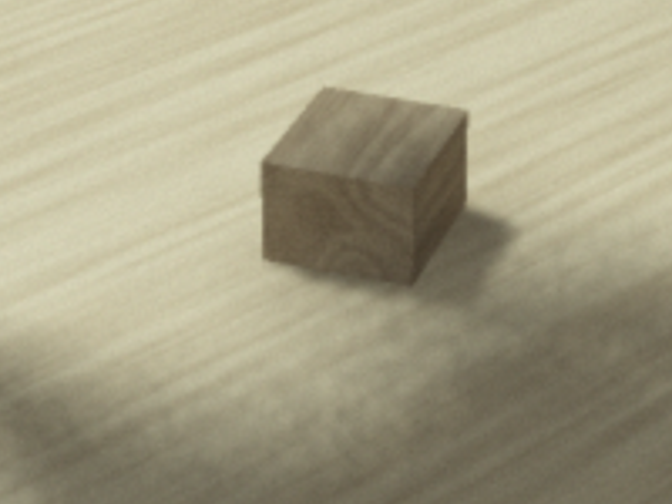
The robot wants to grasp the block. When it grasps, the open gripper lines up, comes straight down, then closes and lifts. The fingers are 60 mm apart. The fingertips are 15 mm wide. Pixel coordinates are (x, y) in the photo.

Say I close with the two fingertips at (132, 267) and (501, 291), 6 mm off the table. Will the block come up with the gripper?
No
